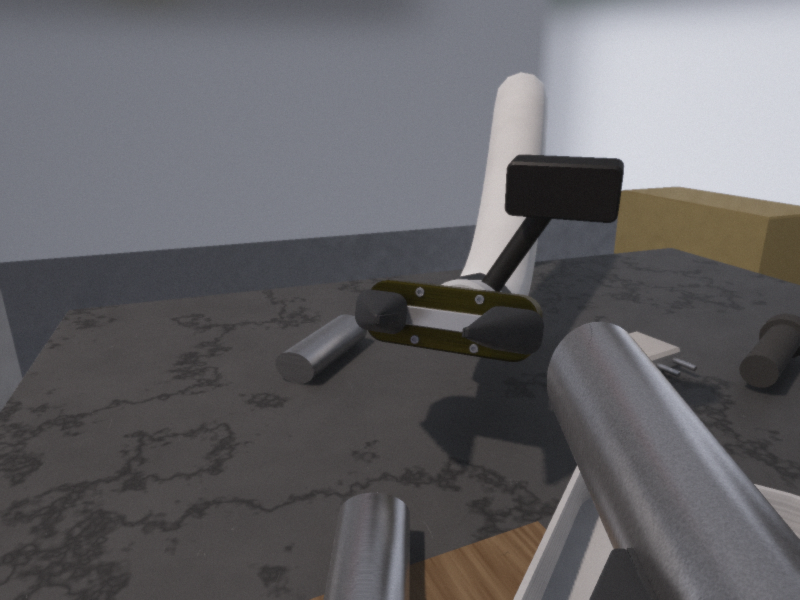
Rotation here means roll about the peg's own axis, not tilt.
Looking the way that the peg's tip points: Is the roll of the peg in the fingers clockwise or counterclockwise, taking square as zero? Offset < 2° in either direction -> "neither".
counterclockwise

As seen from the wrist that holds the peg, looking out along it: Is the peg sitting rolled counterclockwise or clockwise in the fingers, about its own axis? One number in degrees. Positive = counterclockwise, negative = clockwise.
10
